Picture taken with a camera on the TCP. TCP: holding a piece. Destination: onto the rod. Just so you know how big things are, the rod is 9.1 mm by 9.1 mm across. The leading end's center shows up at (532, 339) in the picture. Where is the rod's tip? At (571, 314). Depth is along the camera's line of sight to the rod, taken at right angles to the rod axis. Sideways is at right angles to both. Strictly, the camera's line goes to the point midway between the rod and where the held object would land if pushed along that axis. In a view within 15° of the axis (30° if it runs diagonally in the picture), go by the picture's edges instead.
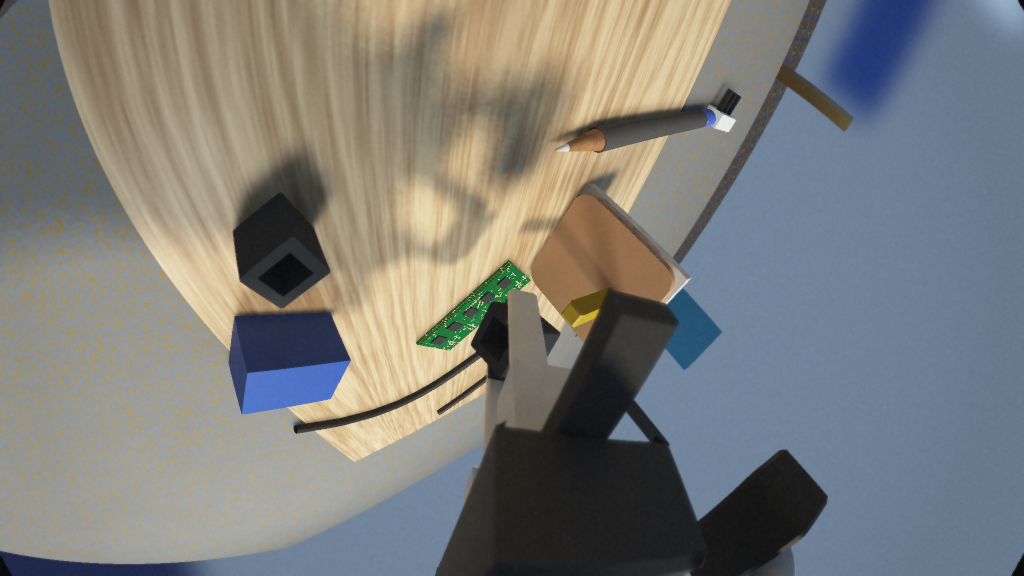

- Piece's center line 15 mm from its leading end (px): (507, 339)
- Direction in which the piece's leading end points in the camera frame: [0.68, 0.13, 0.72]
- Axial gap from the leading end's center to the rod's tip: 25 mm
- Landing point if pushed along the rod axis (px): (568, 324)
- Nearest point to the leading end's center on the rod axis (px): (535, 328)
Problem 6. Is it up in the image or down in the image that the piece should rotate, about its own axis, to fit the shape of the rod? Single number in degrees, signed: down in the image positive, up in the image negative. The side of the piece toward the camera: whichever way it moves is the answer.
17
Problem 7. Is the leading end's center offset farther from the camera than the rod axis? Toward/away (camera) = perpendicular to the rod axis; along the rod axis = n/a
Yes
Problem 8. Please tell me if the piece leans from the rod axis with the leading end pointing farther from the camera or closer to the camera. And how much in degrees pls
8° farther
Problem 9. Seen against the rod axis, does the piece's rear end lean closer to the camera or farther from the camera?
Closer
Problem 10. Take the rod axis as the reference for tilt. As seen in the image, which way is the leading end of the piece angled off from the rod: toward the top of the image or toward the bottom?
bottom
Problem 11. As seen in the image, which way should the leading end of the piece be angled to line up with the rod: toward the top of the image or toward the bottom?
top
